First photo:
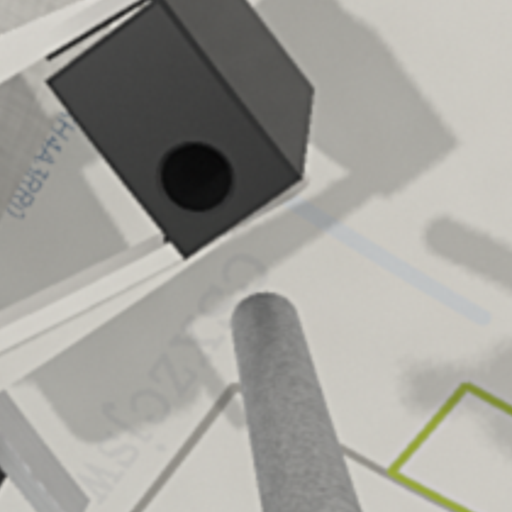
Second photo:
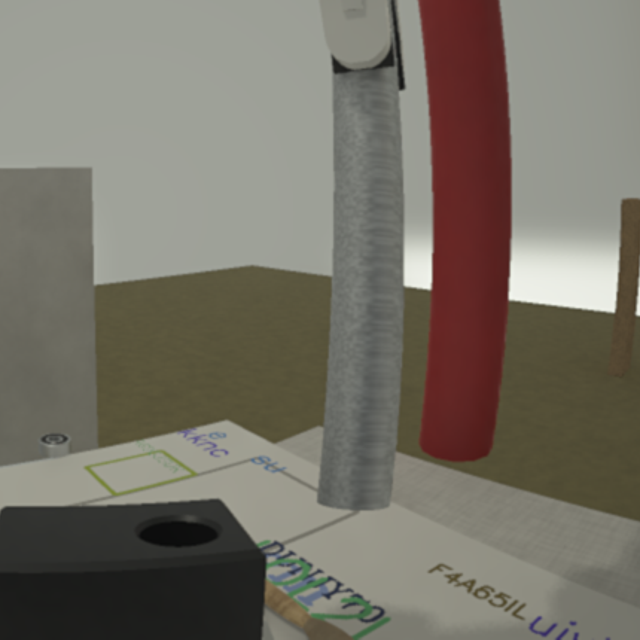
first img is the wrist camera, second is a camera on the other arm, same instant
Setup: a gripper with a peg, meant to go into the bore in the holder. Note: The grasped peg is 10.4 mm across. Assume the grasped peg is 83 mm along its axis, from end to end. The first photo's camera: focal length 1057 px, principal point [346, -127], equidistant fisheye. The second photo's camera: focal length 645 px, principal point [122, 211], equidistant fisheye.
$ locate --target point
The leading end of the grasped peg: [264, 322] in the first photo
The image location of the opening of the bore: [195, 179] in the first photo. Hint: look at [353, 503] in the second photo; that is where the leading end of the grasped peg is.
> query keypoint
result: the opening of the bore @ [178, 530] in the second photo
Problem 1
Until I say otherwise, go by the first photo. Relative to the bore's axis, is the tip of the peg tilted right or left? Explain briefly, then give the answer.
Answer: Tip at [264, 322]
30 mm back along its center line: [287, 419]
If it were straight, that would be at [248, 416]
The difference has a component of 38.6 px right
At about 7.95 px/mm, that's 38.6 / 7.95 = 4.9 mm
Its back end leans asin(4.9 / 30) = 9° that way, so its tip points left
So: left
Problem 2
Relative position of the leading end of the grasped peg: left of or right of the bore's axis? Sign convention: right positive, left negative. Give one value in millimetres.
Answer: 16.2
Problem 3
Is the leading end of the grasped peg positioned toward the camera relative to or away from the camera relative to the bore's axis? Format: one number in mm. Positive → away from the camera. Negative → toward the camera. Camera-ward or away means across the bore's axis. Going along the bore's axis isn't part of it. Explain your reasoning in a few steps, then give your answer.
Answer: The first photo: tip at [264, 322], bore at [195, 179]
The second photo: tip at [353, 503], bore at [178, 530]
Let g be the gap along the axis, d the offset away from the first photo's camera, and s the offset to the right in the first photo
s ≈ 16.2 mm
In the first photo it looks 15.6 mm out along the axis: 0.31 g + 0.94 d - 0.15 s = 15.6
In the second photo it looks 2.7 mm out along the axis: 0.93 g - 0.26 d + 0.28 s = 2.7
Solving: g = 3.1 mm, d = 18.2 mm
So: 18.2
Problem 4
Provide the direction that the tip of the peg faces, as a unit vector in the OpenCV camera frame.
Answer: [-0.17, -0.01, 0.99]
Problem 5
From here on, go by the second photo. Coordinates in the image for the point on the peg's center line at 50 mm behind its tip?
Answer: [368, 156]
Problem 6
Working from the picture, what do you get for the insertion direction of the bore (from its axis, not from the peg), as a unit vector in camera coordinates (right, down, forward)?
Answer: [0.01, 0.99, -0.11]
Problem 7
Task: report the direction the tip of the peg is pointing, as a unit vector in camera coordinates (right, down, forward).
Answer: [-0.09, 0.97, -0.23]
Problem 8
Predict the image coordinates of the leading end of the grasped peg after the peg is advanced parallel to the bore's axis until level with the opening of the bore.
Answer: [352, 523]
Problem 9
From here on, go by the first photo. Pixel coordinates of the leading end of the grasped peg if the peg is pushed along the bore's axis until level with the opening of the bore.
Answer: [266, 314]
